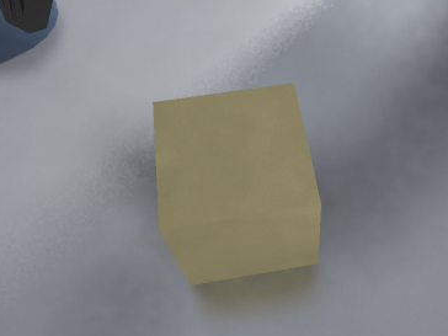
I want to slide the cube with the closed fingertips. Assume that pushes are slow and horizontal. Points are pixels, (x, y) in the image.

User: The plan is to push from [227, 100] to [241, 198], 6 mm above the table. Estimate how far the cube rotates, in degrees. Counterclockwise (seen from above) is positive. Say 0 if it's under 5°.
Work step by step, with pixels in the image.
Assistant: In the image, it goes mostly down.
The center of mass is at [240, 187]. Projected to the push's height, it's at [245, 210].
The push's line passes through the center of mass.
Pushing down, through the center of mass, slides it with almost no turn.
Answer: 0
